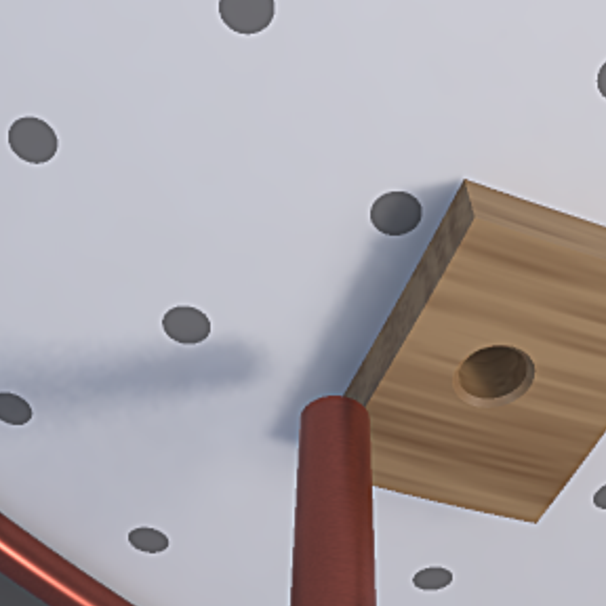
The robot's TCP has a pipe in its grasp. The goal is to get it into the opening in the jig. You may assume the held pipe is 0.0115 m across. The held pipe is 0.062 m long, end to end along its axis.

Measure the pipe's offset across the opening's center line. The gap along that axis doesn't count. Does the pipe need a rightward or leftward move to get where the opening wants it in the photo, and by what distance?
Rightward, 27 mm
